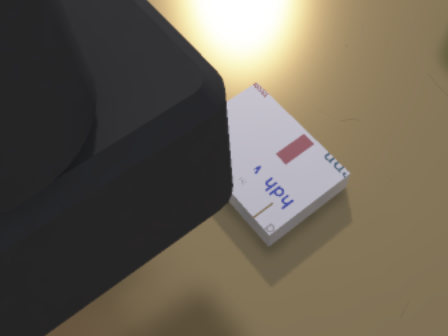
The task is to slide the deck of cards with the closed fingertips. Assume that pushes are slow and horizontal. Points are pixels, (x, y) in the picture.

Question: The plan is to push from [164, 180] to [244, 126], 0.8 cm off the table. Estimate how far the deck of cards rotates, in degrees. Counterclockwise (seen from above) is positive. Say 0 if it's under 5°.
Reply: -42
